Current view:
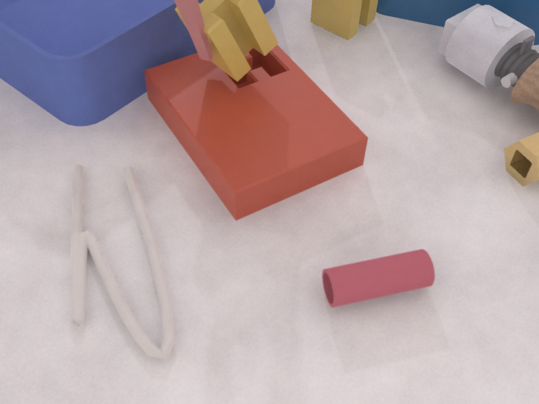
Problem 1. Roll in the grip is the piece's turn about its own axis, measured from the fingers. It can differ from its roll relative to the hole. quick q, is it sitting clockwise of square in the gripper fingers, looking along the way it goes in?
yes
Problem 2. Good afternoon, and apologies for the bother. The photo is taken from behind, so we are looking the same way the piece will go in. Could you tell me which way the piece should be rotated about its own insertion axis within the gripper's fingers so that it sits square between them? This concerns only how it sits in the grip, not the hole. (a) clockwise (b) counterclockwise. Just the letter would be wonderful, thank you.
b
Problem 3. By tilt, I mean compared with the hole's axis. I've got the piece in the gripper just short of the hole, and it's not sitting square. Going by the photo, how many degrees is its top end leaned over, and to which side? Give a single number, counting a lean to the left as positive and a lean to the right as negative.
21°
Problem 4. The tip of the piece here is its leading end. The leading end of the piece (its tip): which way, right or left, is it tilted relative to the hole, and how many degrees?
Right, 21°
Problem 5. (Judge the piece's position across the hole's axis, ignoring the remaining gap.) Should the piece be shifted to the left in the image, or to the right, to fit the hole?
It should be shifted to the right.
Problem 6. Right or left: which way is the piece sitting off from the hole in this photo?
left
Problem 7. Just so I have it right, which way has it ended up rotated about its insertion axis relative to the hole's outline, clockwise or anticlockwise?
Anticlockwise
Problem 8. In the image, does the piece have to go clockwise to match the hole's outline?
Yes.
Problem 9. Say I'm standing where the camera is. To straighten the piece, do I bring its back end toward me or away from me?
Away
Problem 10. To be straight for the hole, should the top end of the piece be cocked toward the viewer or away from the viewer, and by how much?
Away from the viewer, 11°
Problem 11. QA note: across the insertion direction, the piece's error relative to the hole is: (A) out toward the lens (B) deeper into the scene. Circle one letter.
A
